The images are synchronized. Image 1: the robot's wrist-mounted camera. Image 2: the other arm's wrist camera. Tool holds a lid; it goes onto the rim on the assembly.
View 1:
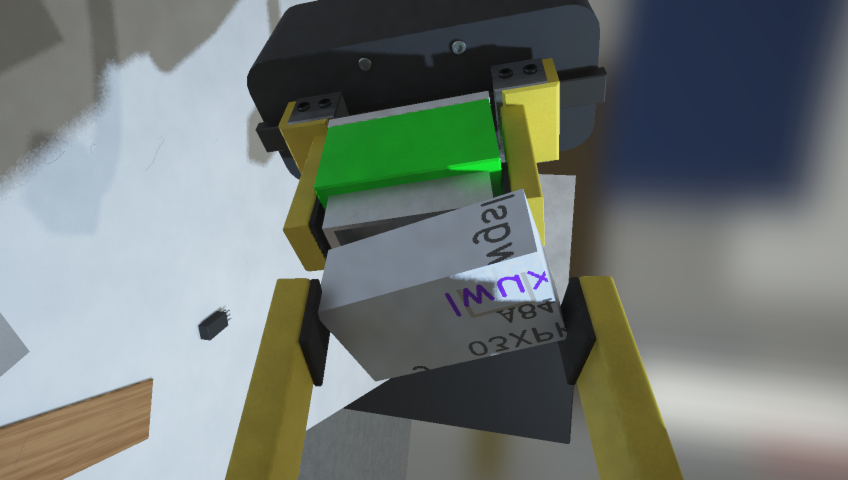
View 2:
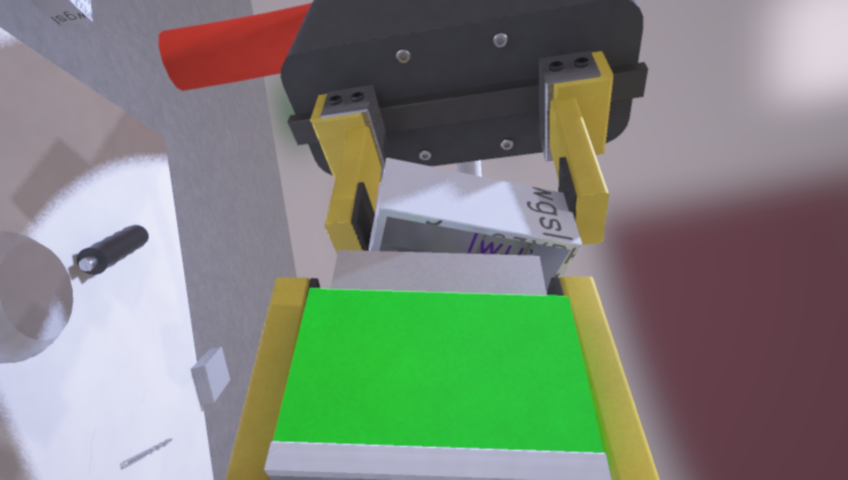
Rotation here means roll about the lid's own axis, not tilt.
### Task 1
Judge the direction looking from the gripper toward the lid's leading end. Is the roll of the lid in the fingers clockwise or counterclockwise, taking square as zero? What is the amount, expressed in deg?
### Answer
Counterclockwise, 23°
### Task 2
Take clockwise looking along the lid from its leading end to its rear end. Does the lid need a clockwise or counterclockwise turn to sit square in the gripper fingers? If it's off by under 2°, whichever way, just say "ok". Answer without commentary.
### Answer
Counterclockwise
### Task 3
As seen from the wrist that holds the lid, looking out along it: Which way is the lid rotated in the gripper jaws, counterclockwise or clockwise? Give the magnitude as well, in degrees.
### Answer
Counterclockwise, 23°
